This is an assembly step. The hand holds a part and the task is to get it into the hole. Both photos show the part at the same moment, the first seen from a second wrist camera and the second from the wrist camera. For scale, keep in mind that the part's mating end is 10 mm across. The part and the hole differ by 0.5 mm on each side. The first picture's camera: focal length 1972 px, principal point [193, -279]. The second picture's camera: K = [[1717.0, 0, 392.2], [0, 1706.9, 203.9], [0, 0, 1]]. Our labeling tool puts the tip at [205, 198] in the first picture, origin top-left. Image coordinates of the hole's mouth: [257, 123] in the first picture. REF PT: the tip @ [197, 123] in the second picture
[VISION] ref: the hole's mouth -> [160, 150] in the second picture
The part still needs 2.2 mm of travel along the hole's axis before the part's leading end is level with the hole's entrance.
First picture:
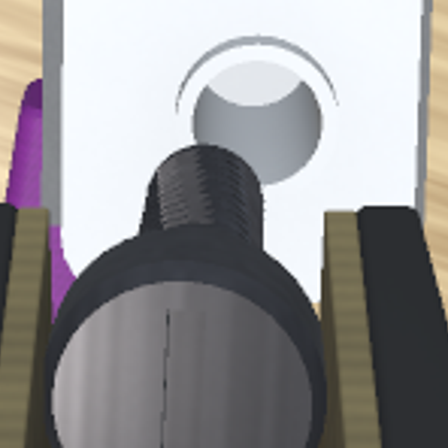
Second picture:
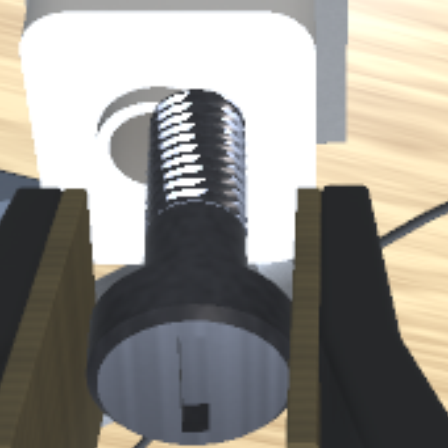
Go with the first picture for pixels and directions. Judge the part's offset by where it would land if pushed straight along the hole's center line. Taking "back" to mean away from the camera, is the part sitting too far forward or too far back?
too far back
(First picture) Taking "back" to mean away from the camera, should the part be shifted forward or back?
forward
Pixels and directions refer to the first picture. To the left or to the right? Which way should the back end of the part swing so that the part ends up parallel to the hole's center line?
right
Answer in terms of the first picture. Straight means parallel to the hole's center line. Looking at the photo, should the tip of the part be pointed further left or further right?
It should be pointed further left.
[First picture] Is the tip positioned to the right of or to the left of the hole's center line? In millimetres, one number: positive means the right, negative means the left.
-4
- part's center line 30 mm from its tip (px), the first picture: [186, 366]
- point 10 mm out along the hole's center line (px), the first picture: [259, 166]
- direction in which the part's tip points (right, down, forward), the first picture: [0.05, -0.14, 0.99]
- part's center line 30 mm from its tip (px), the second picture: [194, 339]
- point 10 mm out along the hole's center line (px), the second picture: [155, 216]
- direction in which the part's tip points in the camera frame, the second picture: [-0.07, -0.69, 0.72]
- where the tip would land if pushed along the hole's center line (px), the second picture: [198, 109]
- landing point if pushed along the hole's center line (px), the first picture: [205, 188]
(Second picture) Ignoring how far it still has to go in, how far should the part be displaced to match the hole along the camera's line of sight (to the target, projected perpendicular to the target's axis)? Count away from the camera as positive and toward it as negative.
+6 mm
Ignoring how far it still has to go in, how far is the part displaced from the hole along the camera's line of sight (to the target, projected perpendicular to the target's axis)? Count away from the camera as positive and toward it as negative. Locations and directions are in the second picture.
-6 mm
